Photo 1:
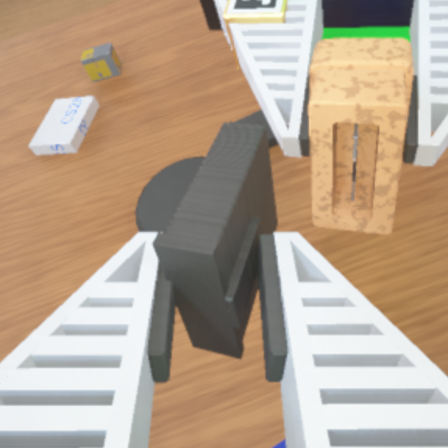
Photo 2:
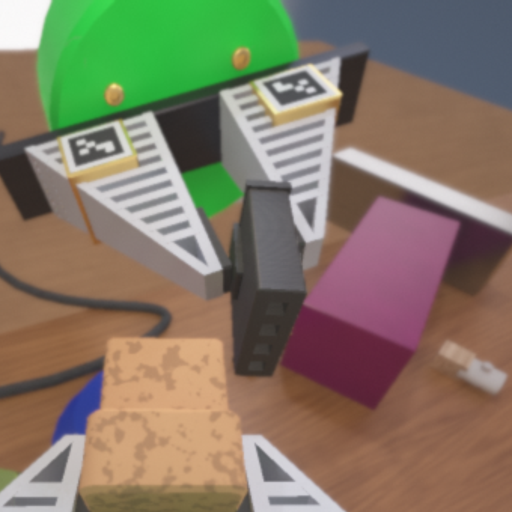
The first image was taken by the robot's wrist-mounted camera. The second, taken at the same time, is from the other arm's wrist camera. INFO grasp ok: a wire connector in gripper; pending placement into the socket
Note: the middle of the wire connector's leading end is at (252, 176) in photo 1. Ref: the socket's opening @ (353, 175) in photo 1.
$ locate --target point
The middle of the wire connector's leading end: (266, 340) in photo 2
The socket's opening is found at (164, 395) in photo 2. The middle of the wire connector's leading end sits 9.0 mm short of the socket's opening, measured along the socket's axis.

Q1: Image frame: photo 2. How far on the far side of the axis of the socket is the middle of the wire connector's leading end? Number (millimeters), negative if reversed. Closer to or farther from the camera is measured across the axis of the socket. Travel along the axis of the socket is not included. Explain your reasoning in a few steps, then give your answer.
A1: Photo 2: leading end at (266, 340), socket at (164, 395)
Photo 1: leading end at (252, 176), socket at (353, 175)
Let g be the gap along the axis, d the offset away from photo 2's camera, and s the offset to the right in photo 2
s ≈ 19.8 mm
In photo 2 it looks 10.7 mm out along the axis: 0.87 g - 0.49 d + 0.07 s = 10.7
In photo 1 it looks 2.3 mm out along the axis: 0.69 g + 0.72 d - 0.08 s = 2.3
Solving: g = 8.9 mm, d = -3.2 mm
Answer: -3.2

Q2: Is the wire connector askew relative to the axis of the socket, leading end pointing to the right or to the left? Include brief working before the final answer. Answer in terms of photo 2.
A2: Leading end at (266, 340)
20 mm back along its center line: (258, 266)
If it were straight, that would be at (254, 266)
The difference has a component of 4.1 px to the right
At about 4.67 px/mm, that's 4.1 / 4.67 = 0.9 mm
Its rear end leans asin(0.9 / 20) = 3° that way, so its leading end points to the left
Answer: left

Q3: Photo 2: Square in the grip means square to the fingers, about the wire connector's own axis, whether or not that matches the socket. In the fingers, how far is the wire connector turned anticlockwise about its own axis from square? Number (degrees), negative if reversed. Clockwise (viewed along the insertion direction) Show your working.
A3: Across its leading end, its midline runs from (243, 338) to (288, 341)
Square in the fingers, that would run from (243, 341) to (288, 338)
So it's rolled about 10° anticlockwise
Answer: +10

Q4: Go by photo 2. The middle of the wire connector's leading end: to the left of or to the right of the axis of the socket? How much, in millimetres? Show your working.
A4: Leading end at (266, 340), socket at (164, 395)
Gap along the axis ≈ 9.0 mm
Pushed straight in, it lands at (272, 380)
Its miss has a component of 108.6 px to the right
Scale that way ≈ 5.47 px/mm
Offset = 108.6 / 5.47 = 19.9 mm
Answer: 19.9 mm right
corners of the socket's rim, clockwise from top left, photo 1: (332, 122), (379, 124), (371, 220), (332, 216)
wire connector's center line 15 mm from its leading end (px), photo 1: (229, 234)
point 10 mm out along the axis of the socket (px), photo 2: (164, 352)
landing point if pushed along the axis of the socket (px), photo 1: (261, 148)

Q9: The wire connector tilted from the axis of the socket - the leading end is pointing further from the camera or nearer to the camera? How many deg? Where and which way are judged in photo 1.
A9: 0°
